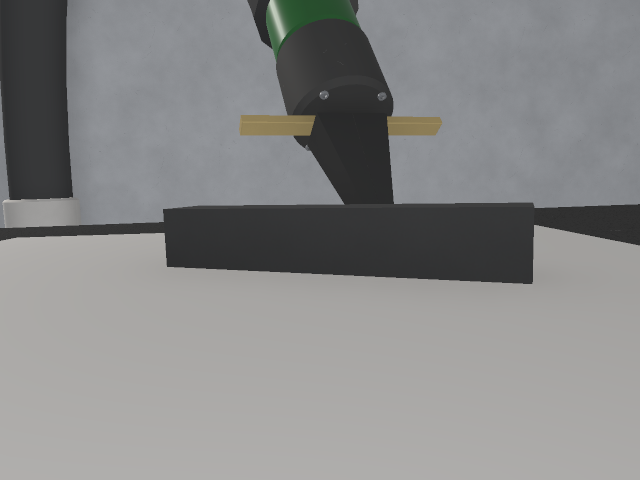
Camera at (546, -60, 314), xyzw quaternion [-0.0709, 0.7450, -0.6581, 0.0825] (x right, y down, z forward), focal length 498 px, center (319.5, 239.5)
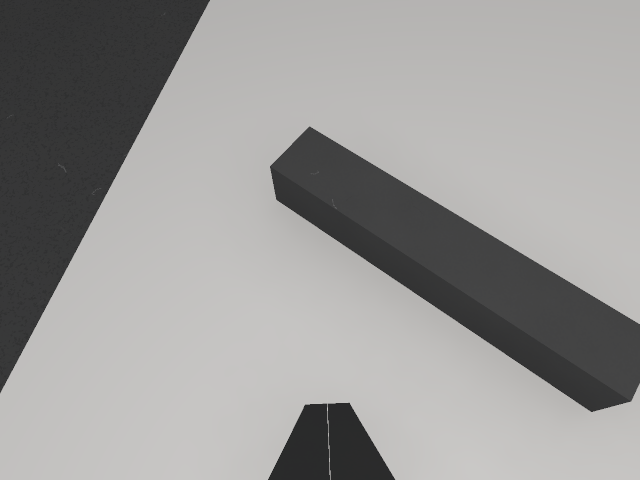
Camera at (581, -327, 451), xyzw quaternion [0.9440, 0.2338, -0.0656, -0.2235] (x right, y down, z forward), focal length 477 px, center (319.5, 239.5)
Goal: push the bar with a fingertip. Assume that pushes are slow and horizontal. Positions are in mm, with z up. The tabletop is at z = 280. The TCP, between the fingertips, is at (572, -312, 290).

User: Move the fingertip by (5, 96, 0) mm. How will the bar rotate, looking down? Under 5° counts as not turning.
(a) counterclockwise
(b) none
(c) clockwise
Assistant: c

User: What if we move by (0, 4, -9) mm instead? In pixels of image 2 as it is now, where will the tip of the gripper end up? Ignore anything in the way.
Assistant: (333, 413)

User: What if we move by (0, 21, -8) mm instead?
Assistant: (356, 365)

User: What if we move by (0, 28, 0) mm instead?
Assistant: (366, 342)

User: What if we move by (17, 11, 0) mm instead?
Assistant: (391, 414)

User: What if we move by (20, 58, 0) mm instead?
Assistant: (454, 295)
